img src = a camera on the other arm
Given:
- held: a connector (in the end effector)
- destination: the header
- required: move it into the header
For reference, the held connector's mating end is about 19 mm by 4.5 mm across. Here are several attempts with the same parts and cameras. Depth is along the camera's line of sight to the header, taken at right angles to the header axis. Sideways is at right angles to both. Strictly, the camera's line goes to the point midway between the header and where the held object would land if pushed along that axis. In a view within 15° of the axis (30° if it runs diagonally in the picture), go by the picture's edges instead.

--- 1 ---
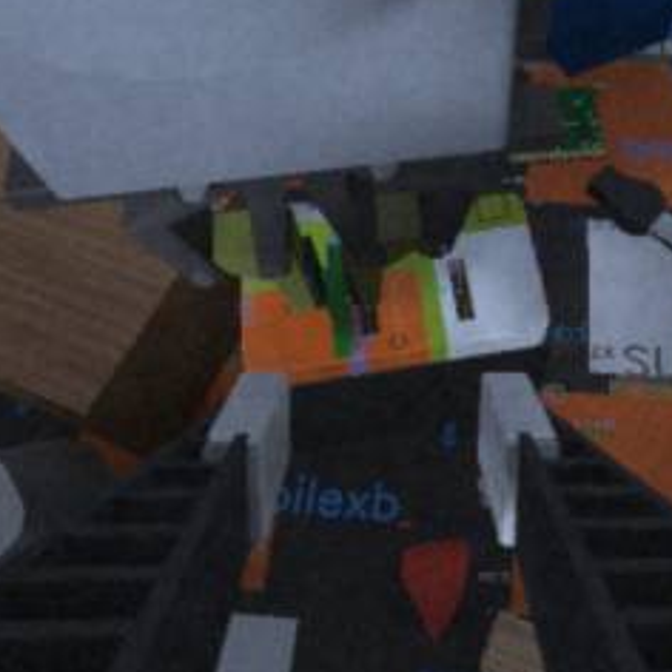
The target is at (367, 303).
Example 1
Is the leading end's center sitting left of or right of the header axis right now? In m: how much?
Left, 0.0087 m
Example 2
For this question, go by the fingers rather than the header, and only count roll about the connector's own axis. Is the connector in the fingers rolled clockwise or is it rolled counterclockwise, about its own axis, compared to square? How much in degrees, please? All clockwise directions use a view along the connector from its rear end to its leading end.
Counterclockwise, 0.5°
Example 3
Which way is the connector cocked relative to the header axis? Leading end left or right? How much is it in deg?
Left, 7.4°
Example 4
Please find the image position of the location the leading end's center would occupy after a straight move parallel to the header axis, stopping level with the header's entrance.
(343, 332)

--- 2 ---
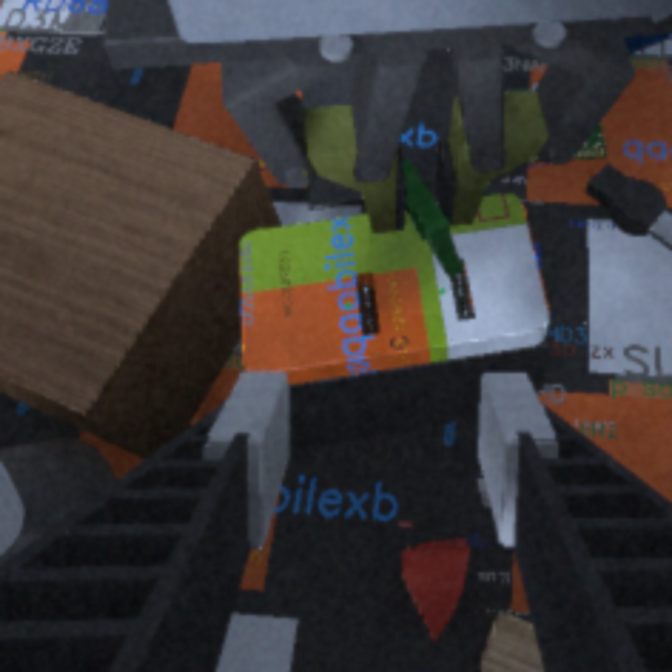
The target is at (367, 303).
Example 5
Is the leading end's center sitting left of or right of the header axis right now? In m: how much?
Right, 0.0213 m
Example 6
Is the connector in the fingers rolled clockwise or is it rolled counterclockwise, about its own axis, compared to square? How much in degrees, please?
Counterclockwise, 18.2°
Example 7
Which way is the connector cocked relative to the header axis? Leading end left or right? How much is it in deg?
Right, 9.1°
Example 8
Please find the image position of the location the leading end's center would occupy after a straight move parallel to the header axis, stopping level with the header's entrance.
(442, 292)

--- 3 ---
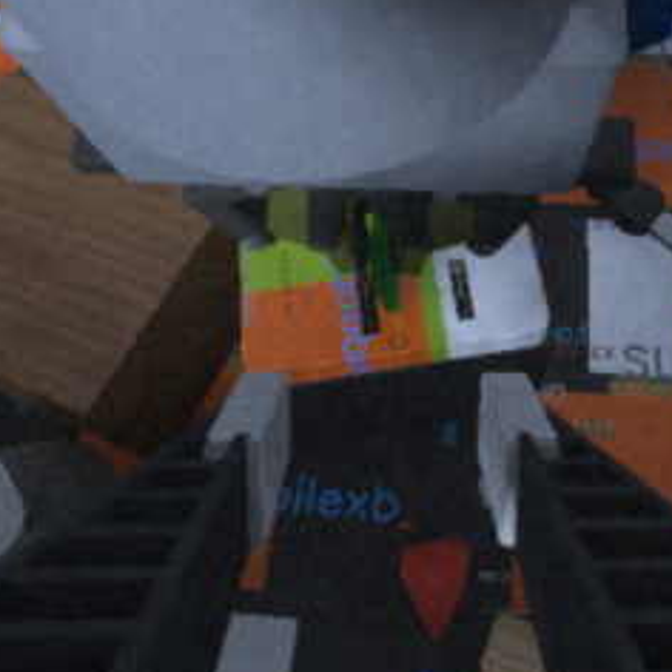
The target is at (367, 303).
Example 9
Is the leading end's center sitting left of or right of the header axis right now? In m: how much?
Right, 0.0083 m
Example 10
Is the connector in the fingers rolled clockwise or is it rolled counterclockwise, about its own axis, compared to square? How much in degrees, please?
Counterclockwise, 3.2°
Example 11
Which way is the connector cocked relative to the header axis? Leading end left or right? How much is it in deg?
Right, 3.5°
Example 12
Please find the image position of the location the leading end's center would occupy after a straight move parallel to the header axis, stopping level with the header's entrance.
(393, 287)

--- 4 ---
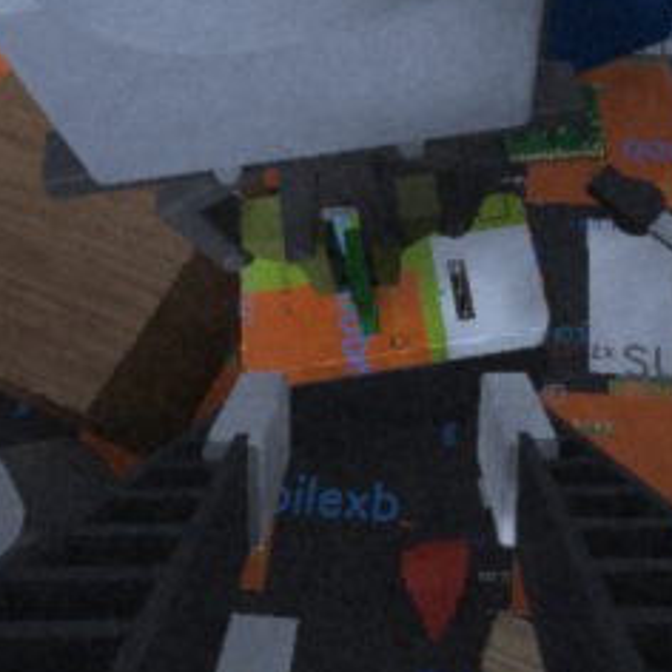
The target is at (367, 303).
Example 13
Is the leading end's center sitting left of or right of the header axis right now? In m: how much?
0.0000 m
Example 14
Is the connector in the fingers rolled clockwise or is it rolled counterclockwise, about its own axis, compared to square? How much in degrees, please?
0.0°
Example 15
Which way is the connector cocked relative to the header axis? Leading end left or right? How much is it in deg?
0.0°
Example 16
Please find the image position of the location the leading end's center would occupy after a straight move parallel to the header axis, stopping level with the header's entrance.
(367, 303)

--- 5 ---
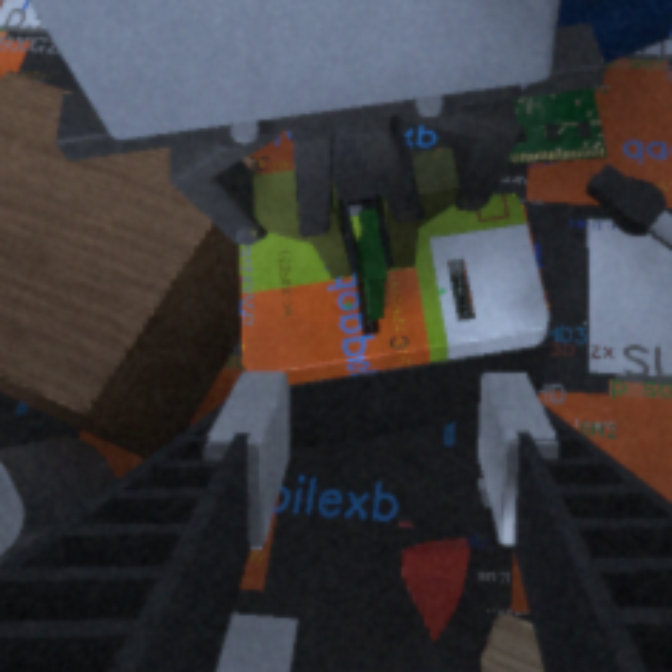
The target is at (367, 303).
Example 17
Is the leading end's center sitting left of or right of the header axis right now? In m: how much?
Right, 0.0024 m
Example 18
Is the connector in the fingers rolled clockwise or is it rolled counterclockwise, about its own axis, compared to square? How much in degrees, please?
Counterclockwise, 0.1°
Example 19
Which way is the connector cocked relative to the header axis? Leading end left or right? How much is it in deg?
Left, 6.1°
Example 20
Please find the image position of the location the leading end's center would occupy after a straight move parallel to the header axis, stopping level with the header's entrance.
(374, 296)

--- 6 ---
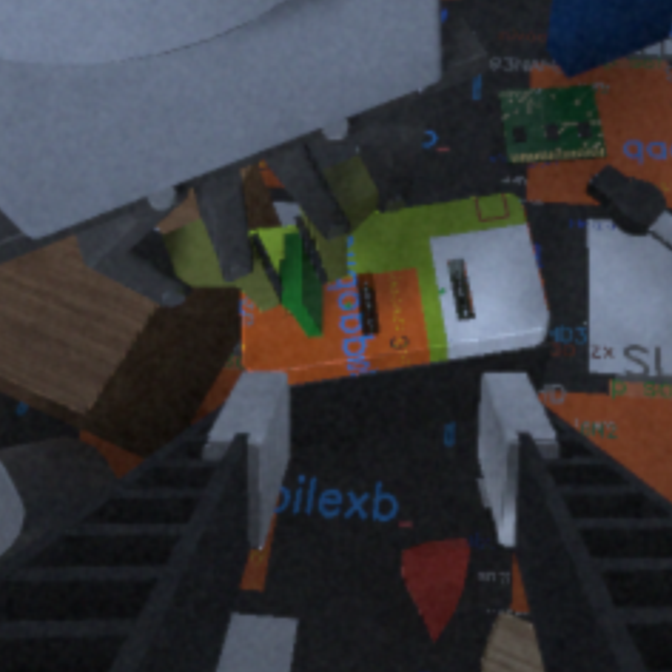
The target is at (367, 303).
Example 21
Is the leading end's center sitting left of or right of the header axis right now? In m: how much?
Left, 0.0141 m
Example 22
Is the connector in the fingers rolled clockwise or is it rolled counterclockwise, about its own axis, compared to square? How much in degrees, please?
Clockwise, 21.5°
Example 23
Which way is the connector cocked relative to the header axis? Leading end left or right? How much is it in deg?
Right, 4.2°
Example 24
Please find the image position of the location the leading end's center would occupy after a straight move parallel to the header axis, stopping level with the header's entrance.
(316, 307)

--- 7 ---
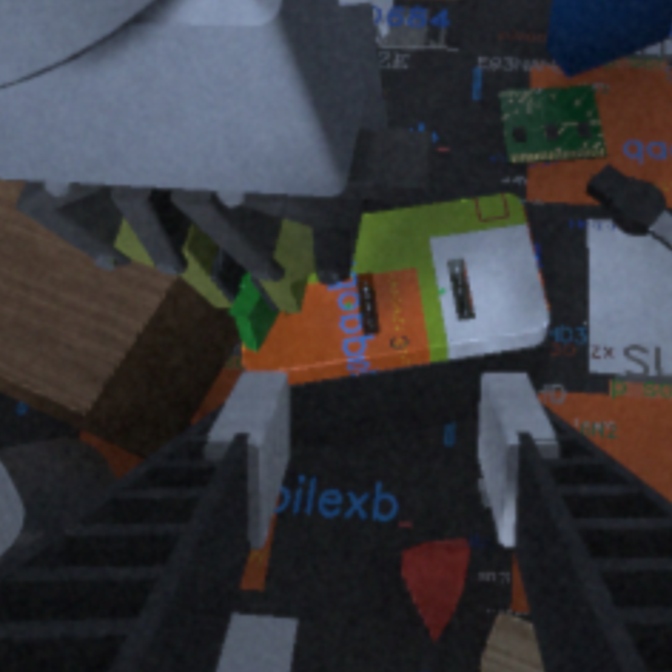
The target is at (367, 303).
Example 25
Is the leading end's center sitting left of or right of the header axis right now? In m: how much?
Left, 0.0277 m
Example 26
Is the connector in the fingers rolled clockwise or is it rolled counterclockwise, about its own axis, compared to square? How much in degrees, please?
Clockwise, 12.9°
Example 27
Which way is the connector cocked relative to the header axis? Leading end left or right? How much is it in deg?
Left, 7.2°
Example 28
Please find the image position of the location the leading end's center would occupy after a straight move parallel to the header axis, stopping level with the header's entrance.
(267, 322)
